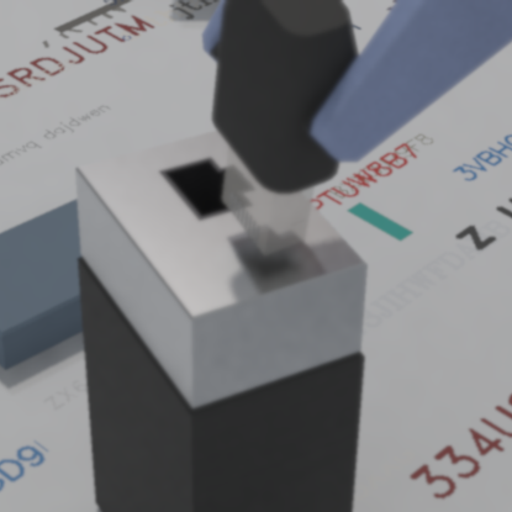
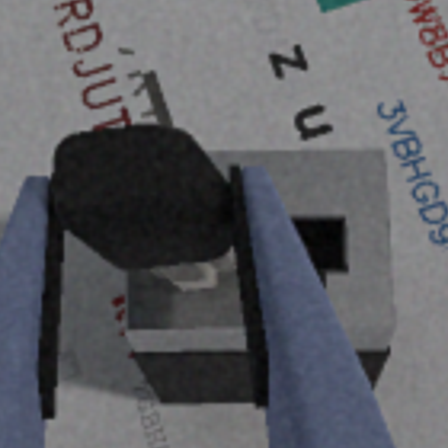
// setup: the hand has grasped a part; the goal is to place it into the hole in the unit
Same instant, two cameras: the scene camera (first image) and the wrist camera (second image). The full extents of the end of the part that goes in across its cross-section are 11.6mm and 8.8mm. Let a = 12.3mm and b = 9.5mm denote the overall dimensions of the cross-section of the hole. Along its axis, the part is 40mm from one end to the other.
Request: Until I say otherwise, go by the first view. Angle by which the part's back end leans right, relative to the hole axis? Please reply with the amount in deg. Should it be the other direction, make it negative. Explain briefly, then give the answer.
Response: Bottom at (263, 221)
30 mm back along its center line: (286, 59)
If it were straight, that would be at (267, 32)
The difference has a component of 18.7 px right
At about 7.91 px/mm, that's 18.7 / 7.91 = 2.4 mm
Its back end leans asin(2.4 / 30) = 5° that way, so its bottom points left
Answer: 5
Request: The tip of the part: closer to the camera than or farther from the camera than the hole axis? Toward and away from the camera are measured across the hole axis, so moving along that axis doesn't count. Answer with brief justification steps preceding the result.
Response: The first view: bottom at (263, 221), hole at (205, 188)
The second view: bottom at (198, 251), hole at (300, 245)
Let g be the gap along the axis, d the offset away from the first view's camera, and s the offset to the right in the first view
s ≈ 8.3 mm
In the first view it looks -4.6 mm out along the axis: 0.81 g + 0.58 d - 0.01 s = -4.6
In the second view it looks -14.6 mm across the axis (right is positive): 0.92 d - 0.38 s = -14.6
Solving: g = 3.3 mm, d = -12.4 mm
Answer: closer
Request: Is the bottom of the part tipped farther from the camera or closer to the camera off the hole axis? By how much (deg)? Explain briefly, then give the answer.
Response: If it were straight, the part would be seen about 53° from end-on
It's seen about 43° from end-on
Its back end leans 53 - 43 = 10° closer to the camera, so its bottom points farther from the camera
Answer: 10° farther
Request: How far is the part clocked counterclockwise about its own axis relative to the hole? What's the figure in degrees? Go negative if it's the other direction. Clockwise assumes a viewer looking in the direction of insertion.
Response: 3
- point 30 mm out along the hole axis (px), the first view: (204, 5)
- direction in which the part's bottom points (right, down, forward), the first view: [-0.15, 0.61, 0.78]
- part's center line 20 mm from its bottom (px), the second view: (159, 213)
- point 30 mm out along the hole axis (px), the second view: (304, 184)
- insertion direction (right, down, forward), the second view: [0.06, 0.39, 0.92]
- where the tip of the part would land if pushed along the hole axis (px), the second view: (199, 257)
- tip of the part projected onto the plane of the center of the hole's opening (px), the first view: (262, 240)
